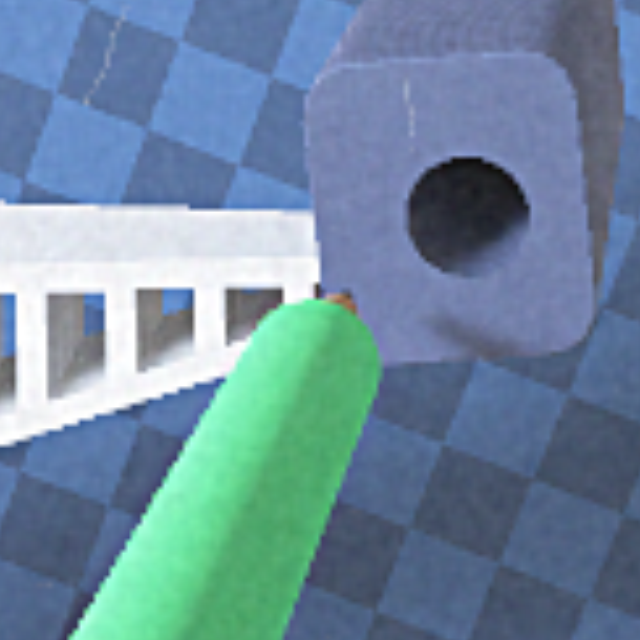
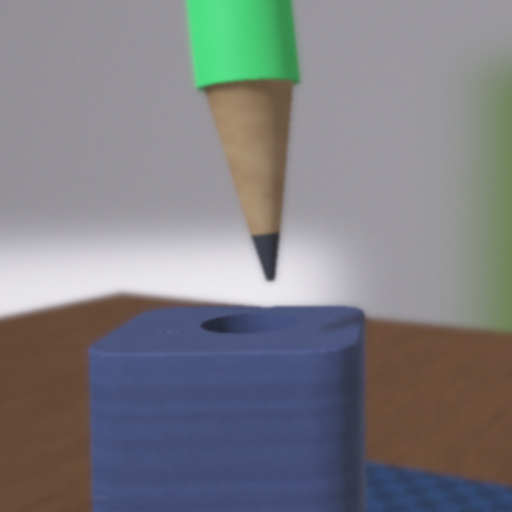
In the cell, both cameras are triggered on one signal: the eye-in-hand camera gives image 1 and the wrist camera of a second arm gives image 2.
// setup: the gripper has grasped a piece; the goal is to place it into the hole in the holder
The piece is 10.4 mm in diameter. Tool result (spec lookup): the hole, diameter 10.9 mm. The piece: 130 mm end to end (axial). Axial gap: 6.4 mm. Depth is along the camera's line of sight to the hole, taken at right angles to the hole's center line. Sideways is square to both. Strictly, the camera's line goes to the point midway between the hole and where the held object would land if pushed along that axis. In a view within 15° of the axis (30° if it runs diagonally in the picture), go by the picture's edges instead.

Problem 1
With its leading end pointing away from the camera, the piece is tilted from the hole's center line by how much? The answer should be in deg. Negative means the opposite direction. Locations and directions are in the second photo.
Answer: -3

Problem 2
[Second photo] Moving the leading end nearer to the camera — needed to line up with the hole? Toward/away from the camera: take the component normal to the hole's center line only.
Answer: No

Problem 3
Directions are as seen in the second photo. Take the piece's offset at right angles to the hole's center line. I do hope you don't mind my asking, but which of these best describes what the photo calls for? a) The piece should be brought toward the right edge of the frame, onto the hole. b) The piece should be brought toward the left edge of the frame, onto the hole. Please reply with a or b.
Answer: b

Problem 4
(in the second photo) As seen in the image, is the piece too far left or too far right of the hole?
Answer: Too far right

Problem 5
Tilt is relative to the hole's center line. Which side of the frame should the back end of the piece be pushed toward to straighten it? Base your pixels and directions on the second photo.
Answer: Right

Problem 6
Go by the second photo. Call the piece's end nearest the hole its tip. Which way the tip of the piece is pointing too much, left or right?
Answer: It points too much to the right.
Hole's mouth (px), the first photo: (467, 217)
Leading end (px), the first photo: (346, 296)
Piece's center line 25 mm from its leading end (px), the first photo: (303, 386)
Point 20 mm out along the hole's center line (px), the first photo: (440, 302)
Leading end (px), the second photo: (270, 281)
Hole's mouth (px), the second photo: (249, 322)
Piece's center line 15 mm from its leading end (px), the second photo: (255, 136)
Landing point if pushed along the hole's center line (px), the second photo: (271, 343)
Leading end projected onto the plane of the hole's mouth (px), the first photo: (358, 269)
